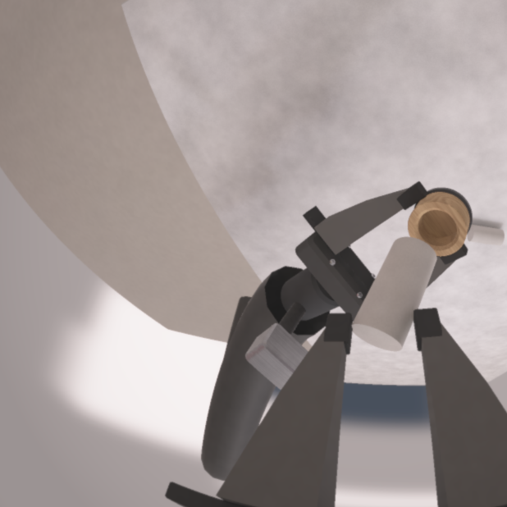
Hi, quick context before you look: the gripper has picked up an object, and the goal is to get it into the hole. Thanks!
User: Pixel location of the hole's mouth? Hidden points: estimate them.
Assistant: (436, 230)

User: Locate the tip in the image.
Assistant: (414, 253)

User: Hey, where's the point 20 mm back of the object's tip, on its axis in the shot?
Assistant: (400, 284)

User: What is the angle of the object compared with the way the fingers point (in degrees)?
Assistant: 33

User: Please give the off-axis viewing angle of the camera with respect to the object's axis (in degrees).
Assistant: 54

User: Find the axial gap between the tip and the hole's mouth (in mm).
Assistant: 31.9

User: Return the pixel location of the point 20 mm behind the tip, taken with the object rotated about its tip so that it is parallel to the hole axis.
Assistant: (402, 274)

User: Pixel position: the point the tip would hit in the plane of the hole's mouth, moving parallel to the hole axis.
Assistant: (428, 226)

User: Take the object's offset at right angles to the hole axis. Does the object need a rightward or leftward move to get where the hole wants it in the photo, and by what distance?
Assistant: Rightward, 5.1 mm

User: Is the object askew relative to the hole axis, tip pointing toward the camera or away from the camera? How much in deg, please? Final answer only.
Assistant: 20 degrees toward

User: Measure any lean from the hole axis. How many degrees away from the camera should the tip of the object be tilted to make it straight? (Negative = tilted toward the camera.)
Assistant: 20°
